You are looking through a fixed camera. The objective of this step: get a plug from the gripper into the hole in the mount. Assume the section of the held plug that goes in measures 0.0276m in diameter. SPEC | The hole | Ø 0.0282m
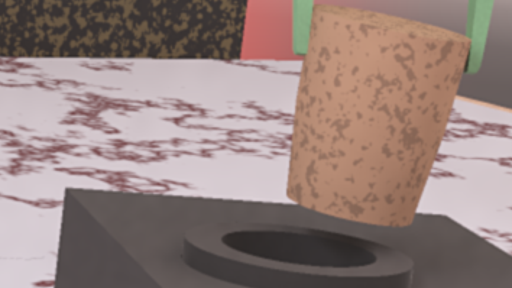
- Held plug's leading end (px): (348, 208)
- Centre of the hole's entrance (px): (298, 248)
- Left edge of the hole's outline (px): (221, 238)
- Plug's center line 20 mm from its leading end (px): (373, 102)
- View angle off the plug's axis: 80°
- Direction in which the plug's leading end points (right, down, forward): [-0.20, 0.95, 0.22]
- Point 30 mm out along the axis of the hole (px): (321, 83)
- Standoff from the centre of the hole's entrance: 6.2 mm
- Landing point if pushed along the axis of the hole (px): (344, 240)

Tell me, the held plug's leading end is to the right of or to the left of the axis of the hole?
Right

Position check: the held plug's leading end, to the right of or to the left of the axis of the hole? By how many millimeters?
8.0 mm right

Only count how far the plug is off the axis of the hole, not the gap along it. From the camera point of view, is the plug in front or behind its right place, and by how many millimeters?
Behind, 12.8 mm

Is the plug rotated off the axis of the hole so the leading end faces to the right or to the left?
Left
